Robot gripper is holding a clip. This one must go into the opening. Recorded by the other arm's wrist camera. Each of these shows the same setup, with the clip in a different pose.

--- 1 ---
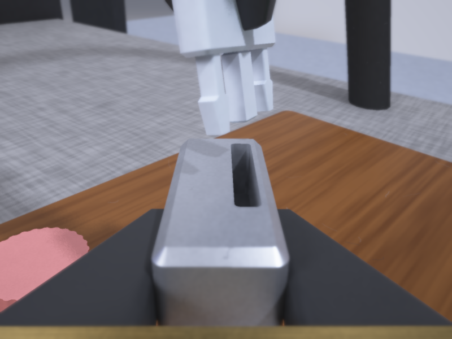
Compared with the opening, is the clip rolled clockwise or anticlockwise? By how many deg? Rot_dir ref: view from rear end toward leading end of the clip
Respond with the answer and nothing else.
26° clockwise

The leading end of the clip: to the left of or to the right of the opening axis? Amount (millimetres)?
0.3 mm left

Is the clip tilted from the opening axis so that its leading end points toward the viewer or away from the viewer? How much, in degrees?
8° toward

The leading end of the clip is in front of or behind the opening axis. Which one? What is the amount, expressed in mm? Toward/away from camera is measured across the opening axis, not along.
5.3 mm behind

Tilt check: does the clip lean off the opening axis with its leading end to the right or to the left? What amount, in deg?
8° right

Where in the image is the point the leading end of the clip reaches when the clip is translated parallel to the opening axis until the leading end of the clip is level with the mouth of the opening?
(242,161)

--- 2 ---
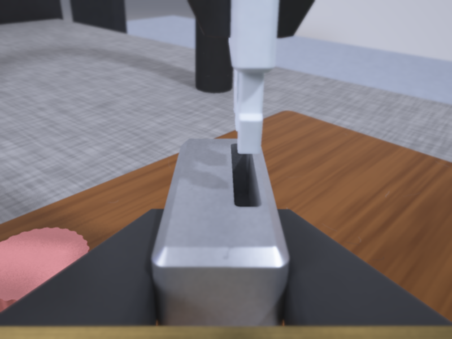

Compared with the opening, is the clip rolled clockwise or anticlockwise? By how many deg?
0°

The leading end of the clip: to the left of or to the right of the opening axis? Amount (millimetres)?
0.0 mm

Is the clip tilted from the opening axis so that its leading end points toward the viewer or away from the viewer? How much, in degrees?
0°

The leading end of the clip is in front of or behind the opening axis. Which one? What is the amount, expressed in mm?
0.0 mm

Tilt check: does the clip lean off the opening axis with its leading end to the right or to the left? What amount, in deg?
0°

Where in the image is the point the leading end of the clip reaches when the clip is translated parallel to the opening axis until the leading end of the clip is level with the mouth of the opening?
(243,169)

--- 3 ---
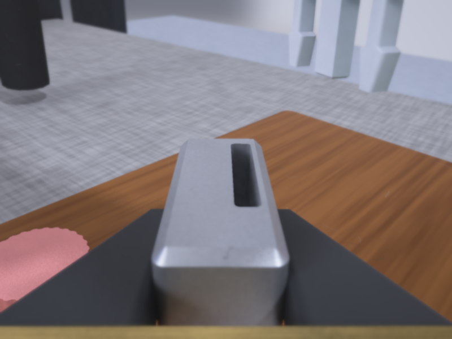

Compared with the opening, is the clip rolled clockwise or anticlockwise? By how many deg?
20° anticlockwise

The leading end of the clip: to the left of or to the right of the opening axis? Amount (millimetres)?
18.4 mm right

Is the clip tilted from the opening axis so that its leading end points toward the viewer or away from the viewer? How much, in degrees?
0°

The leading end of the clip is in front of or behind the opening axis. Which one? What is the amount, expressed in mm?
3.1 mm behind

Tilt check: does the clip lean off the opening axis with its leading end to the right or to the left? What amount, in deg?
0°

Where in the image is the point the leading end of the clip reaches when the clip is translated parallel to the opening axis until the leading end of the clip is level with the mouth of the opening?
(319,170)

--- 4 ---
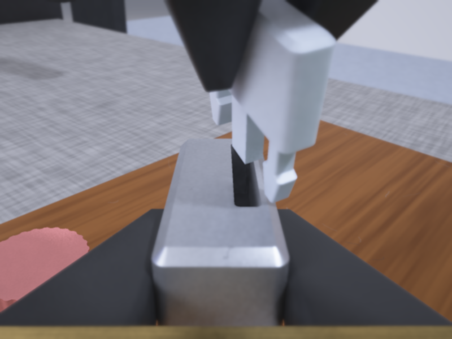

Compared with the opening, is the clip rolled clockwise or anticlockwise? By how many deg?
24° anticlockwise

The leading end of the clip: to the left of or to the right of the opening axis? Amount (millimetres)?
0.7 mm right

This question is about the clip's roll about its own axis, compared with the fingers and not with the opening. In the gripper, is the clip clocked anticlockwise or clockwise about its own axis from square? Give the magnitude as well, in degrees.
1° anticlockwise

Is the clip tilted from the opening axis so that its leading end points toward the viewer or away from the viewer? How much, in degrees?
21° away

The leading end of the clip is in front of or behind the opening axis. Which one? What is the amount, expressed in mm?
2.8 mm in front

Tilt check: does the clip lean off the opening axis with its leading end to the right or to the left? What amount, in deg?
0°

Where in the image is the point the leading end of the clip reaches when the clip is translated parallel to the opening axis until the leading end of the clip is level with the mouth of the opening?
(246,174)

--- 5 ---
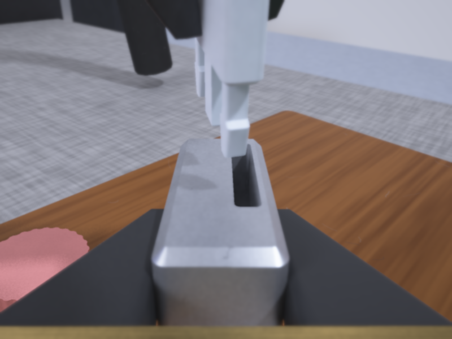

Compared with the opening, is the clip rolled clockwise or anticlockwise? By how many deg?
14° anticlockwise

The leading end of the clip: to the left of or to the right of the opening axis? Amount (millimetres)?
6.3 mm left

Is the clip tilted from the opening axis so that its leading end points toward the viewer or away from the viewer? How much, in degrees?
11° away

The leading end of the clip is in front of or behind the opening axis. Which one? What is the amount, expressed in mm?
0.8 mm in front

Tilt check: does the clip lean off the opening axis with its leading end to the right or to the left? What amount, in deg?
1° left

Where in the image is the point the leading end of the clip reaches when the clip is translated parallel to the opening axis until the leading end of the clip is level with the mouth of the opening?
(218,170)

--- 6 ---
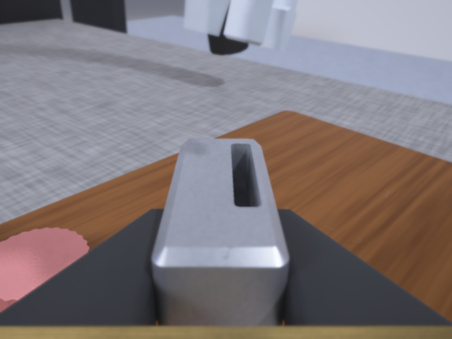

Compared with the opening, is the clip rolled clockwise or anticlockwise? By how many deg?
30° clockwise

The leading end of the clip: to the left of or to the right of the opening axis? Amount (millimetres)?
0.8 mm left

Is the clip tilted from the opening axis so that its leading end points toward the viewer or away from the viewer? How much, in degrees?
7° toward

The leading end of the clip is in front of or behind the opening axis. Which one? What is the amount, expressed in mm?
15.8 mm in front

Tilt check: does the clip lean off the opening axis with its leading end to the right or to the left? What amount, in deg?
12° left

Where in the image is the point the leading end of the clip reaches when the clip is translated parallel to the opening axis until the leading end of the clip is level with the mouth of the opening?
(239,201)

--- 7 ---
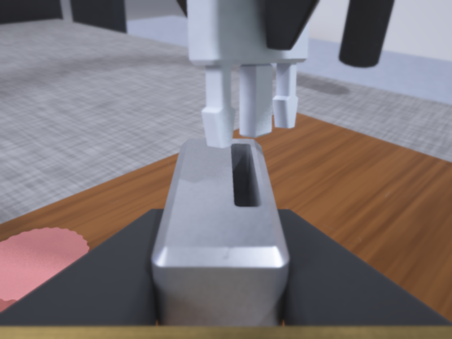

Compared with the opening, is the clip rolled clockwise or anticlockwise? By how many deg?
38° clockwise

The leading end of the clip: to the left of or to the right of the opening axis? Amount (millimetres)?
2.6 mm right

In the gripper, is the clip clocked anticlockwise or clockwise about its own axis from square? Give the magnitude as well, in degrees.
13° clockwise

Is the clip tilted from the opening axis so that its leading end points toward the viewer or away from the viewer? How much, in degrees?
9° toward

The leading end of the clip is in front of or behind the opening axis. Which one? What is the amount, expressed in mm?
0.5 mm behind

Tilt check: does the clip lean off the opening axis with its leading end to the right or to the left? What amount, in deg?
2° right

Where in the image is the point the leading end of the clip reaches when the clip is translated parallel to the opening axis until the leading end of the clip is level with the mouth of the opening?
(254,169)

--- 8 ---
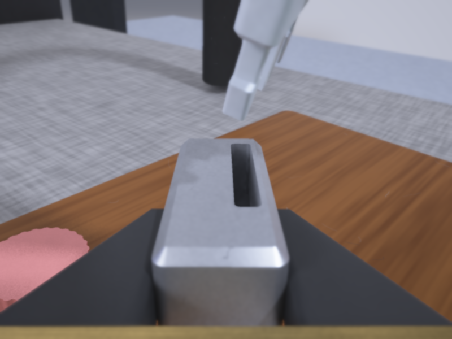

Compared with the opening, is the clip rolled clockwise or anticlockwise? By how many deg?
19° clockwise

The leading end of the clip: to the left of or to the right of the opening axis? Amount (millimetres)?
2.1 mm right

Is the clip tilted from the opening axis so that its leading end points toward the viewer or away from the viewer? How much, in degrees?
19° away

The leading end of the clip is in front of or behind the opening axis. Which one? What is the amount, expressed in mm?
1.5 mm in front

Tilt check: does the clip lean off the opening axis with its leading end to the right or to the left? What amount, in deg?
15° left

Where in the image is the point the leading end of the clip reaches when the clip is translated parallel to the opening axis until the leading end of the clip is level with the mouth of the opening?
(252,172)
